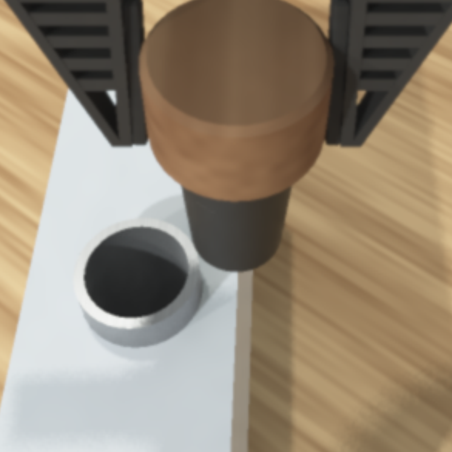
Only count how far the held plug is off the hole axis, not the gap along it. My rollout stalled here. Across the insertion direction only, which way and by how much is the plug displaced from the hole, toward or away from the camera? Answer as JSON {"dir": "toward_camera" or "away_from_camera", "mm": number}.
{"dir": "toward_camera", "mm": 4.1}
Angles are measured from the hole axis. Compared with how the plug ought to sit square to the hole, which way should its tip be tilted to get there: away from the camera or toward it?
Toward it
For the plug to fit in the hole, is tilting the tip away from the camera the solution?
No
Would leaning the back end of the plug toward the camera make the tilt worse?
Yes
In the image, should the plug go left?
Yes
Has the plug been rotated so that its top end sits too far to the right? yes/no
yes
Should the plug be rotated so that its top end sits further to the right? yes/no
no
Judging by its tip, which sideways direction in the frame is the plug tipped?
Left
